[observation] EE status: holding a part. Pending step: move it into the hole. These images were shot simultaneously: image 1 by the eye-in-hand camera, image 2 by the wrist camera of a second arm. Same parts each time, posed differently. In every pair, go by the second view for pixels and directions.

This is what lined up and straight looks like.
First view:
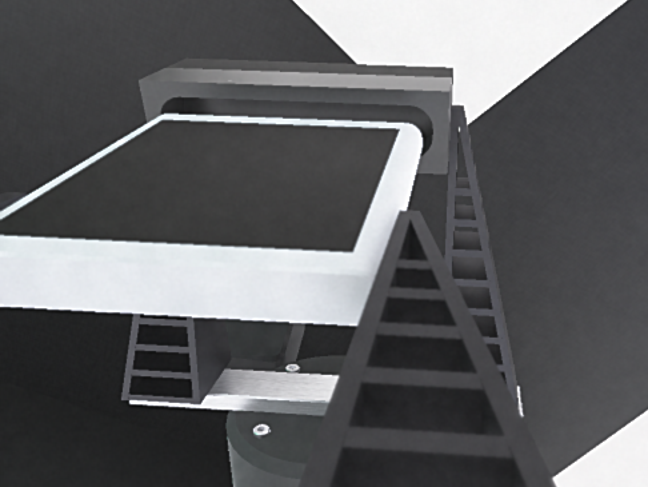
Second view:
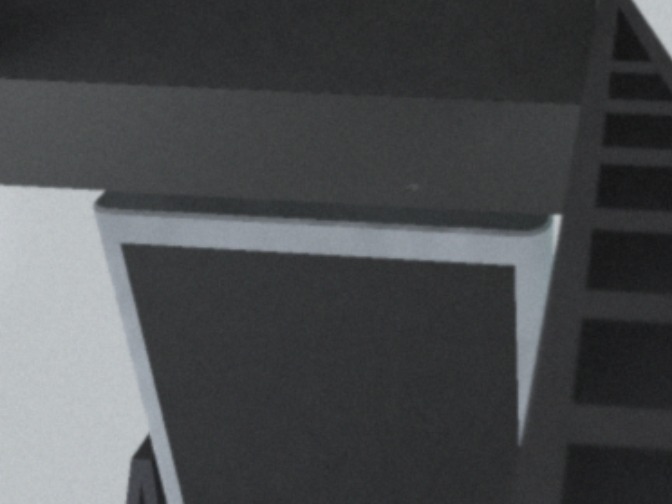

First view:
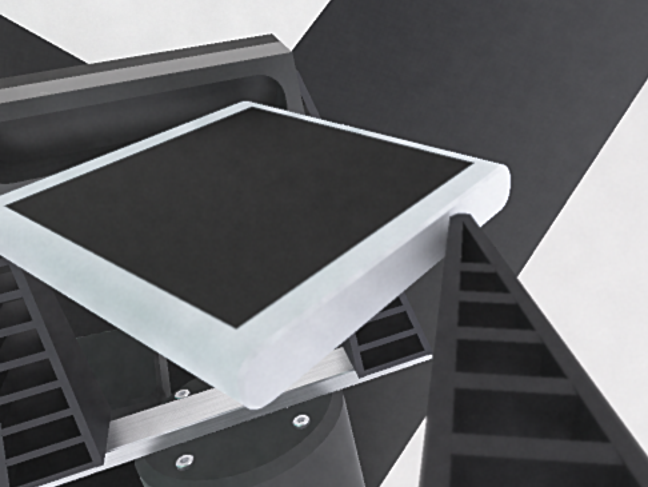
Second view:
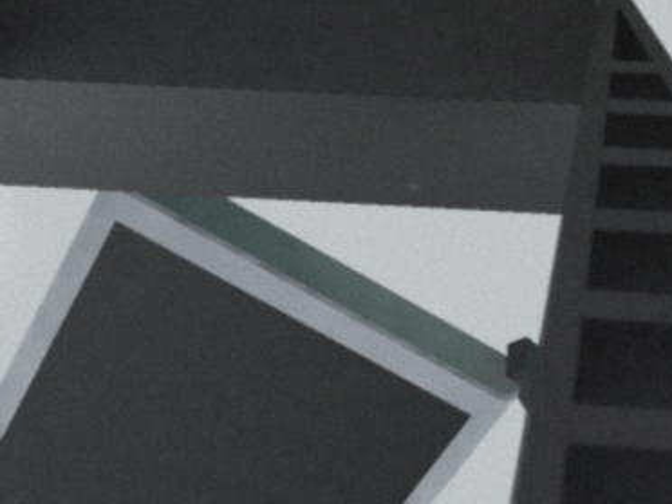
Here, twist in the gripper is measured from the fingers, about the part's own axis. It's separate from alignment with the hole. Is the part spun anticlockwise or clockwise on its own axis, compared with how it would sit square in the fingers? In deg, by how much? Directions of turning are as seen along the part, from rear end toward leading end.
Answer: Anticlockwise, 6°
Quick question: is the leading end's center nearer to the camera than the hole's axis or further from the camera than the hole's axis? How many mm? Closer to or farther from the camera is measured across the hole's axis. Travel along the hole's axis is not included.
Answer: Nearer, 2.8 mm
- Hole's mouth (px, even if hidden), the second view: (316, 159)
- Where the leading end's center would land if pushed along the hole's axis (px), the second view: (314, 169)
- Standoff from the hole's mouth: 16.8 mm

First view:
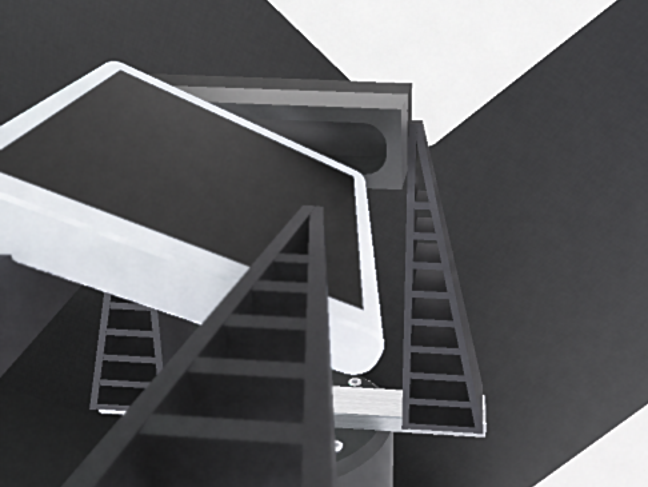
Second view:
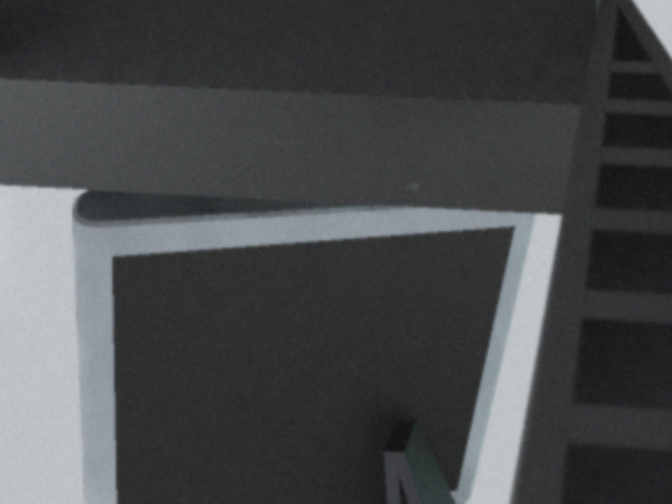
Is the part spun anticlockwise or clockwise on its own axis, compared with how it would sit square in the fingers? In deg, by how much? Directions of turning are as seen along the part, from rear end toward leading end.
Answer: Clockwise, 28°
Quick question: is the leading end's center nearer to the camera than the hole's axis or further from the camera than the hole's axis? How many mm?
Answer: Further, 4.0 mm
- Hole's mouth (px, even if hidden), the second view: (316, 159)
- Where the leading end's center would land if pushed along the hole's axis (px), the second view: (327, 143)
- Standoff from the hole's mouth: 7.6 mm

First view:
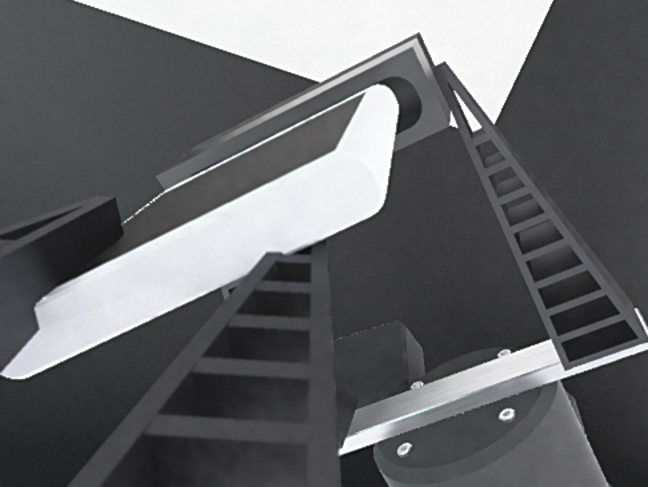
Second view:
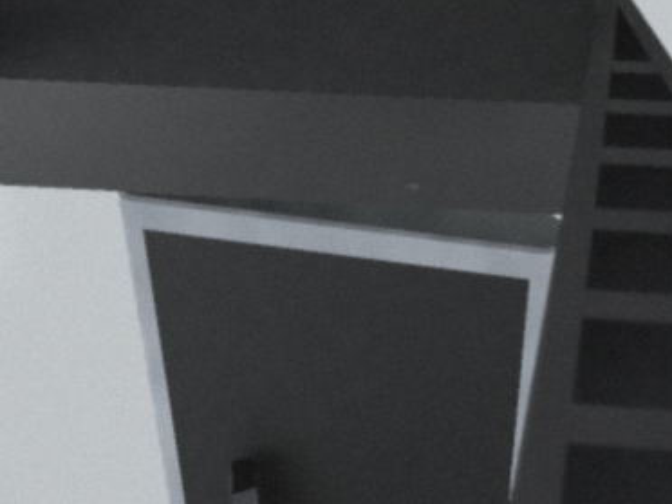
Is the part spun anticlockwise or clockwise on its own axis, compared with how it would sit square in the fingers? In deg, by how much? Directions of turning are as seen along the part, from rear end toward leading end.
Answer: Anticlockwise, 27°
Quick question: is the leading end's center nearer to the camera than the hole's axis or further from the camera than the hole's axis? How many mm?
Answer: Further, 1.7 mm
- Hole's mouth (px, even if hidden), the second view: (316, 159)
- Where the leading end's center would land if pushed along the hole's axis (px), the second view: (338, 149)
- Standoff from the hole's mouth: 8.8 mm
